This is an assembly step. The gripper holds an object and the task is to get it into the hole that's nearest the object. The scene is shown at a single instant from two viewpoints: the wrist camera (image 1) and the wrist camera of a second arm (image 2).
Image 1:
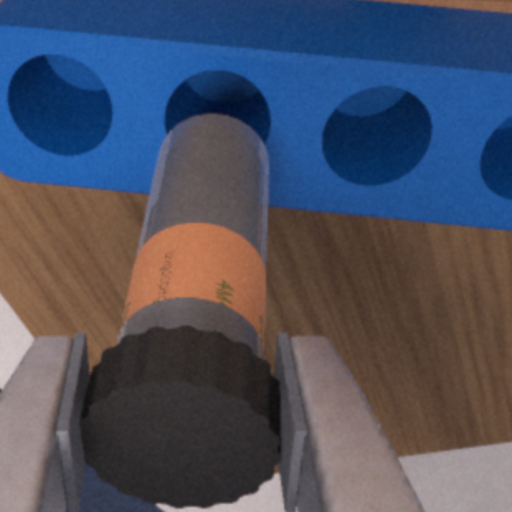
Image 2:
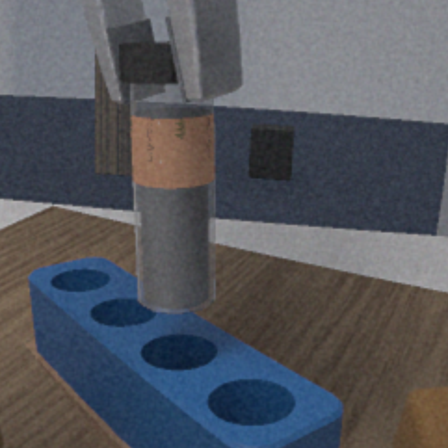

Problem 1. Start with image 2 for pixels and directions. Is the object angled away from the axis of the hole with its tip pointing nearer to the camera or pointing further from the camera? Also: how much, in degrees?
0°
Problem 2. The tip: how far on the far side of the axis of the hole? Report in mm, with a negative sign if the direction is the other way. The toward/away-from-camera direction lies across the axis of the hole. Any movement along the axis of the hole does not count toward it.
0.3
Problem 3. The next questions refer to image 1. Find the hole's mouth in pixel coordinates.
(217, 123)
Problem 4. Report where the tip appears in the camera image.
(213, 164)
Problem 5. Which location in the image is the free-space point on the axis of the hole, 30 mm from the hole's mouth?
(208, 187)
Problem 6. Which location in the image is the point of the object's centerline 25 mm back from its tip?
(205, 226)
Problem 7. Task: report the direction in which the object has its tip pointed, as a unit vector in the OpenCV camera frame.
[0.09, -0.74, 0.67]
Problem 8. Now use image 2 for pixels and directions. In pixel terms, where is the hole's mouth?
(179, 351)
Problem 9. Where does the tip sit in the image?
(176, 299)
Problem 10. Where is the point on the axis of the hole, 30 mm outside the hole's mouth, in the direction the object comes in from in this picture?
(176, 273)
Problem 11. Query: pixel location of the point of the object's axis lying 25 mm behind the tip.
(175, 230)
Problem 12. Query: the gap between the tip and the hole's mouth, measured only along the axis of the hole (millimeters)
20.3
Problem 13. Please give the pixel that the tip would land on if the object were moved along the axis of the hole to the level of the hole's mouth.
(178, 351)
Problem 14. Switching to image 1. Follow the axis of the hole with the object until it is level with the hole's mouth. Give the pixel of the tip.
(218, 123)
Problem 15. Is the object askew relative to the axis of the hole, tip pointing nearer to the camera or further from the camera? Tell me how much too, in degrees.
0°
